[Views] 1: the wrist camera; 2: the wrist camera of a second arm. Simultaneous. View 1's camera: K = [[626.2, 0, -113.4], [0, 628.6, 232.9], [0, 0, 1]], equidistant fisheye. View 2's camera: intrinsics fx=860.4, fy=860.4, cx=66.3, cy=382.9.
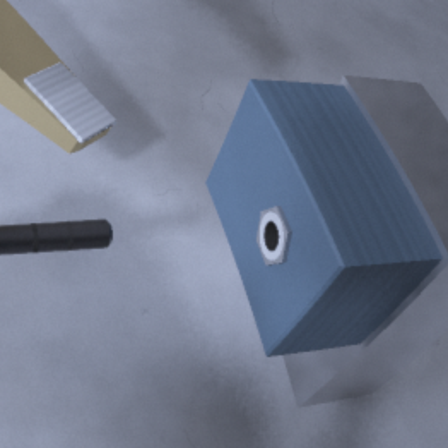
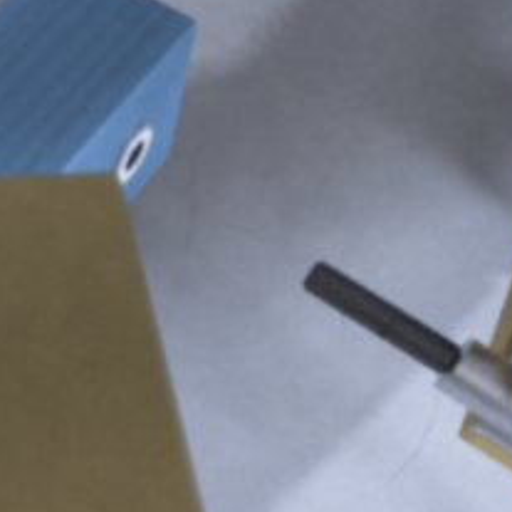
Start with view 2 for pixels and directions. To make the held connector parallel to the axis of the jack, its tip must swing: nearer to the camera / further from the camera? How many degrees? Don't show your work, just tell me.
Further, 2 deg

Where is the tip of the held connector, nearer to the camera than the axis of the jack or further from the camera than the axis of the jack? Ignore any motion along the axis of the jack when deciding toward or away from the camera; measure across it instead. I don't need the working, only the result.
Nearer

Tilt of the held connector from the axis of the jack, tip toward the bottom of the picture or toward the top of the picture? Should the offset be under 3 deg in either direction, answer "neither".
neither
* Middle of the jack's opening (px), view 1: (271,236)
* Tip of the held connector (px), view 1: (110,233)
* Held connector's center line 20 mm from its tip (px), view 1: (19,239)
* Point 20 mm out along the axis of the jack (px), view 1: (197,239)
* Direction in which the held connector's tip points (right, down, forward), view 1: [0.99, -0.06, -0.08]
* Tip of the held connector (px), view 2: (308,272)
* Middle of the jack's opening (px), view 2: (134,156)
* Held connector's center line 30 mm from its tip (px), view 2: (453,362)
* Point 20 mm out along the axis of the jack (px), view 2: (221,207)
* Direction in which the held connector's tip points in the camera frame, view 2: [-0.81, -0.56, 0.17]
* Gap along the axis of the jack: 41 mm
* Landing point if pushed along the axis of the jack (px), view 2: (126,164)
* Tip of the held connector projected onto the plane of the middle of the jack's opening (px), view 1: (267,226)

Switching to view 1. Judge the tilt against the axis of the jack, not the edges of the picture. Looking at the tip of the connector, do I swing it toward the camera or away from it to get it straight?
Away

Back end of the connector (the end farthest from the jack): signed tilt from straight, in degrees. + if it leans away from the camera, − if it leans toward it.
2°
